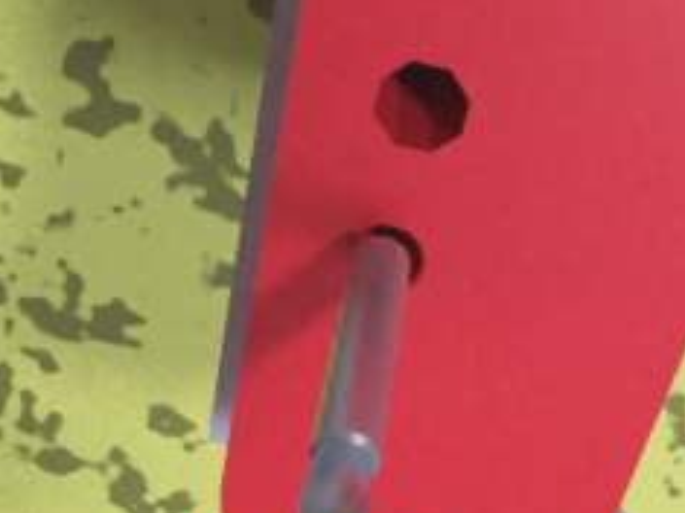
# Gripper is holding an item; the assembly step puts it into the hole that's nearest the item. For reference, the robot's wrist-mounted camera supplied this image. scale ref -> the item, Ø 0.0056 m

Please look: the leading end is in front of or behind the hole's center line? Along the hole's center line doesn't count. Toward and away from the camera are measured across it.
In front
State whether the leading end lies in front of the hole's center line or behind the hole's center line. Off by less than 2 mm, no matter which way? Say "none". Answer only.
In front
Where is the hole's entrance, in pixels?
(385, 260)
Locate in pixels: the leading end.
(380, 259)
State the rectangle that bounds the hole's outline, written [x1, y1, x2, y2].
[348, 228, 422, 291]
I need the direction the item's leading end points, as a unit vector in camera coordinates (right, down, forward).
[0.03, -0.68, 0.74]
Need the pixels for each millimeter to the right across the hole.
10.3
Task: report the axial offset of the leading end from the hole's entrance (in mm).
4.1 mm
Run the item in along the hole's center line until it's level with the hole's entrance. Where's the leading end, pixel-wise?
(383, 236)
